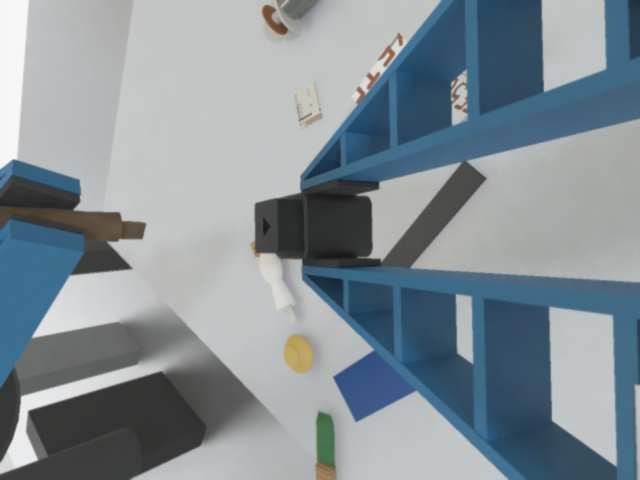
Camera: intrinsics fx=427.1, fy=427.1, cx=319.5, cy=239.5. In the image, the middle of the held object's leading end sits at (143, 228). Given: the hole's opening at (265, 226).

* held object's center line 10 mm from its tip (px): (86, 225)
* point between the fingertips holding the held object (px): (48, 205)
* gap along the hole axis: 24.6 mm
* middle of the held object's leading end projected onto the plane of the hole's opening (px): (260, 228)

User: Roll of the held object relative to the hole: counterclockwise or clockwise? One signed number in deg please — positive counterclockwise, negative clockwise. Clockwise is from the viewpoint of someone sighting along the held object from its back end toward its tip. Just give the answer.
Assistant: 23

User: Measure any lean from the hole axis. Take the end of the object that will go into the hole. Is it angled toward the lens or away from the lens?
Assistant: Away from the lens

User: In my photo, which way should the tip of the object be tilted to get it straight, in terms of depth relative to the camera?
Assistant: Toward the camera

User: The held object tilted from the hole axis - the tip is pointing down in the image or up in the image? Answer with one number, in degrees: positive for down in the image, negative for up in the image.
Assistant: 2

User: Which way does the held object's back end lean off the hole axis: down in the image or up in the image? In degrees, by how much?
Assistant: 2° up

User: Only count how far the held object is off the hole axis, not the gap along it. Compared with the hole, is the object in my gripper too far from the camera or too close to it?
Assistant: It's too far from the camera.

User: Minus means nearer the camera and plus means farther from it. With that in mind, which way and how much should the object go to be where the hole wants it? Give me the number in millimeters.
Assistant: -3.0 mm
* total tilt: 8°
